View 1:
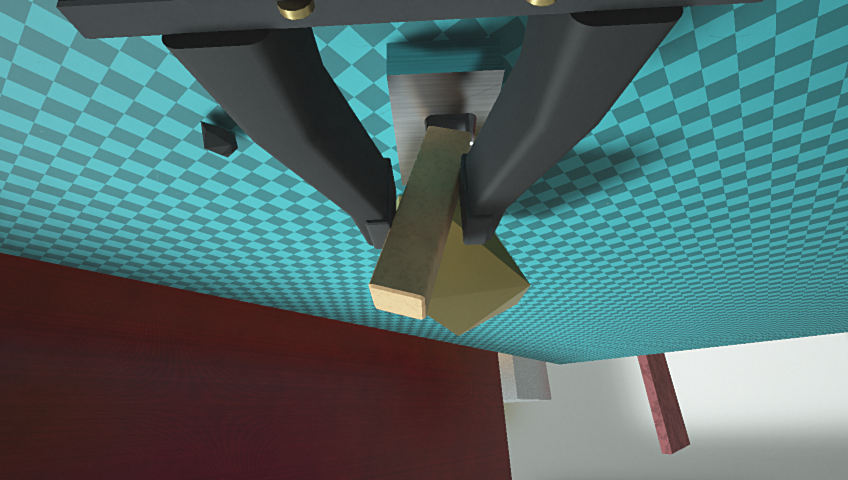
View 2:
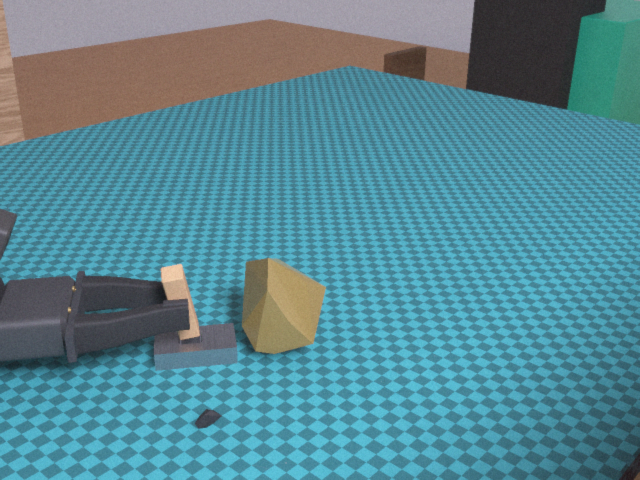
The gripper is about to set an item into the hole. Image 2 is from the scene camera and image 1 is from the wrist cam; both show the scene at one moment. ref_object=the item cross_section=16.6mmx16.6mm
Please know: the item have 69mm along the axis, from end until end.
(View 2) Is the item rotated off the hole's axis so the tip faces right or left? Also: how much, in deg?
Right, 8°
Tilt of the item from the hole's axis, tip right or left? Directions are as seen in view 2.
Right
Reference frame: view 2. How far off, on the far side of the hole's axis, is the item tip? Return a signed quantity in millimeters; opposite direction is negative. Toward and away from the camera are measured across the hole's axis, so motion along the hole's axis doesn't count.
-0.7
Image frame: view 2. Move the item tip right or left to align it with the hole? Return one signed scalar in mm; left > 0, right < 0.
-0.3
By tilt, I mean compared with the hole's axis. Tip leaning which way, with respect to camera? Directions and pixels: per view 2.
Away from the camera.
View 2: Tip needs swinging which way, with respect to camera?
Toward the camera.
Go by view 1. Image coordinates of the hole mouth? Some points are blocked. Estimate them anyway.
x=450, y=131
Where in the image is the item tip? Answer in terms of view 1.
x=449, y=144
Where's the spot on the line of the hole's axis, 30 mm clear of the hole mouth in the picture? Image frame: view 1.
x=455, y=197
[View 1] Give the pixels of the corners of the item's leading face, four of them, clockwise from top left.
x=430, y=125, x=469, y=132, x=466, y=161, x=430, y=154
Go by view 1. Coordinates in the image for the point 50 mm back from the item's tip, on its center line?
x=414, y=250
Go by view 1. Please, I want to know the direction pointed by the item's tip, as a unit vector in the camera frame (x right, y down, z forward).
[0.25, -0.81, 0.53]
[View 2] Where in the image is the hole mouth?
x=190, y=337
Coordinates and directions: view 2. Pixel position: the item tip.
x=189, y=331
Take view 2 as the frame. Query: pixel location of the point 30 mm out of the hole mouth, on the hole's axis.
x=187, y=305
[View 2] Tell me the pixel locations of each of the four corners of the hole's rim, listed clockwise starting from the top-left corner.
x=178, y=332, x=200, y=330, x=201, y=342, x=178, y=344
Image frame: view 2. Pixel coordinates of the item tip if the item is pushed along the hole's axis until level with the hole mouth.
x=189, y=337
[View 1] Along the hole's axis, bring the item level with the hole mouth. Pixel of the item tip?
x=448, y=131
